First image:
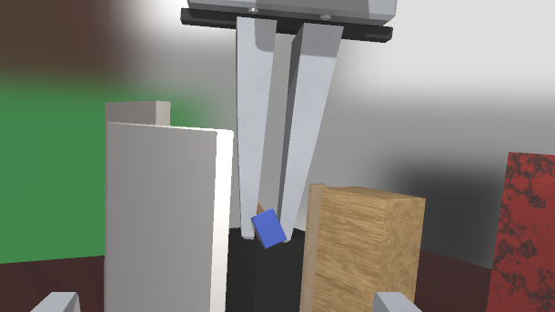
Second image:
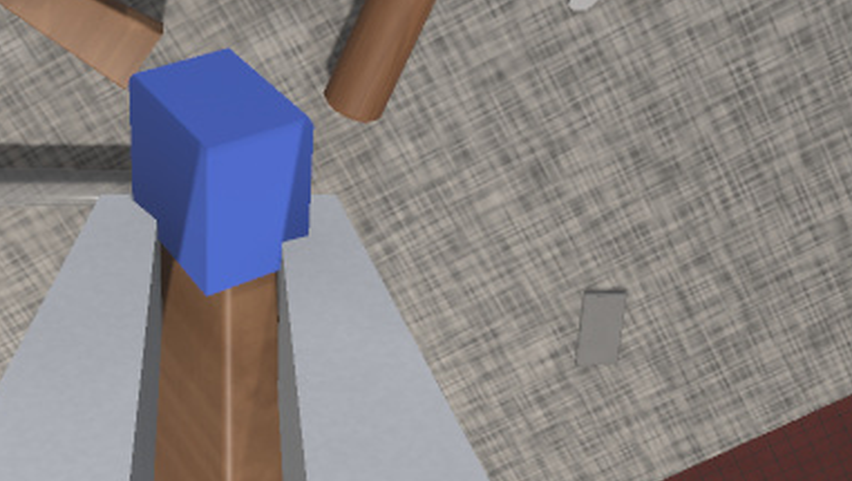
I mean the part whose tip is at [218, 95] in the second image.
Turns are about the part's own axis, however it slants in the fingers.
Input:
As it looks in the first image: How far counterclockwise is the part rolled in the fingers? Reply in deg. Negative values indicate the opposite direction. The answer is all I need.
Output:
29
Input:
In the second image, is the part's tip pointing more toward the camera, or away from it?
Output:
toward
